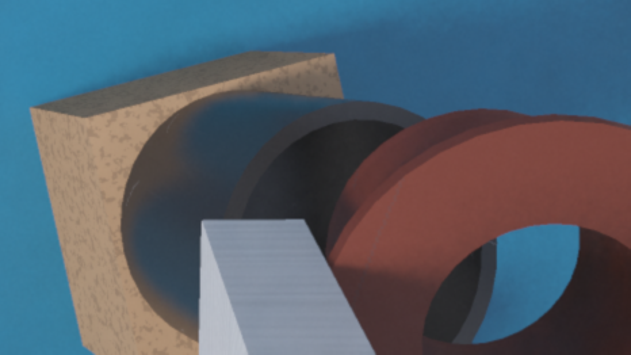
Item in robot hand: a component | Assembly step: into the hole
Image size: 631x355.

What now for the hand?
Swing the component's back end 19 degrees up in the image and 10 degrees farther from the camera, pivoting on its leading end. Move the component 4.6 mm down in the image and 1.6 mm farther from the camera. Then push it straight in.
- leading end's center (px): (472, 247)
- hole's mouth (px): (361, 256)
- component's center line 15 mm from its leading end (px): (522, 309)
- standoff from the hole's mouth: 24.8 mm
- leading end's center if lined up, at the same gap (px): (475, 291)
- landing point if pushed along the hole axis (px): (359, 218)
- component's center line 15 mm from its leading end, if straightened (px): (560, 270)
